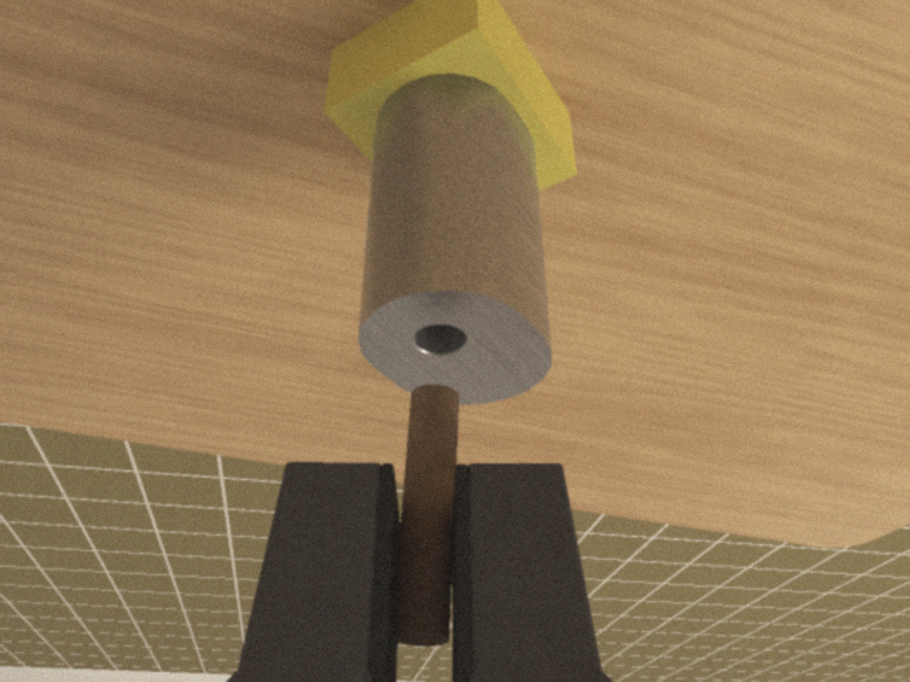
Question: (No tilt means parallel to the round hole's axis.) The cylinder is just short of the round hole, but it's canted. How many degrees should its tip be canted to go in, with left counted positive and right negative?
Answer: +2°

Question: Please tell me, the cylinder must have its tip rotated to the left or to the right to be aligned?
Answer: To the left.

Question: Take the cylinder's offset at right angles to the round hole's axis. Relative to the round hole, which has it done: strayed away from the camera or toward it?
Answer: away

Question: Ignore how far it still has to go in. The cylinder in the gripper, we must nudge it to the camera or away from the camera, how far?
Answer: To the camera, 0.9 mm.

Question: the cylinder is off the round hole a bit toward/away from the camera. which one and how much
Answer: away, 0.9 mm
